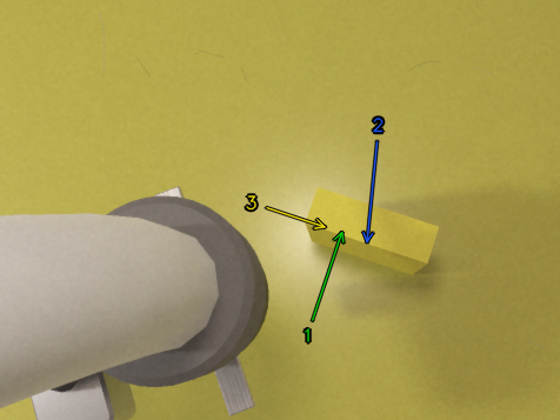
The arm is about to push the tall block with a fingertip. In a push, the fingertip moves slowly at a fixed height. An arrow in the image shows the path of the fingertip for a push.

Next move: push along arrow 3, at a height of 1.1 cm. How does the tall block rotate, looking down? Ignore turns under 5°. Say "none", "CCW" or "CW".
none
